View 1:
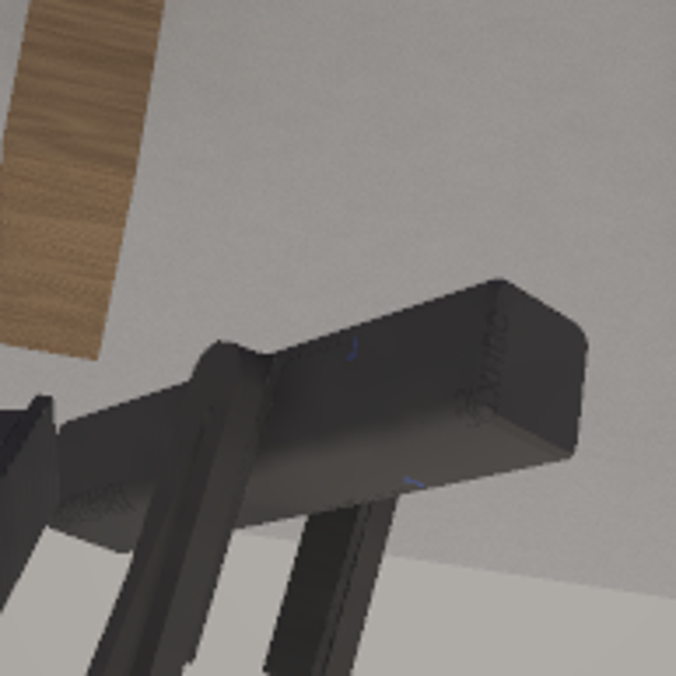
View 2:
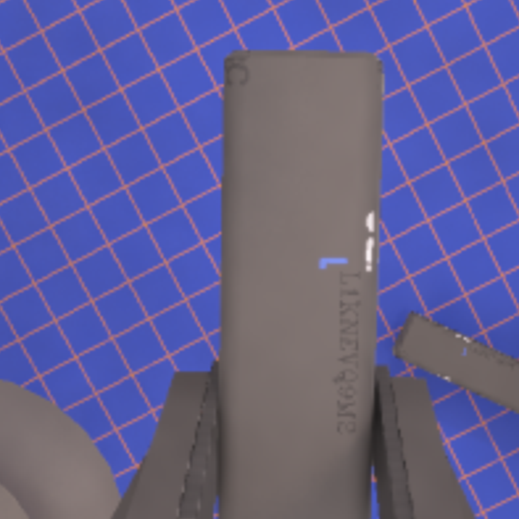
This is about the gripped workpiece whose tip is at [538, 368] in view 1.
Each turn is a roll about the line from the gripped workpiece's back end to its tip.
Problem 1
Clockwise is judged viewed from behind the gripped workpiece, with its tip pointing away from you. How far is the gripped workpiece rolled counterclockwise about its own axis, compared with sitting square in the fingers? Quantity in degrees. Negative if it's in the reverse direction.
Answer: 5
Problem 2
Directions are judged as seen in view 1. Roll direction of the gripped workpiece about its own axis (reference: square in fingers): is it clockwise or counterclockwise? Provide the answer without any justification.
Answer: clockwise
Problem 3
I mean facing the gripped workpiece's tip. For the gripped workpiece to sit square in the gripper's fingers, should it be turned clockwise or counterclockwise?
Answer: counterclockwise
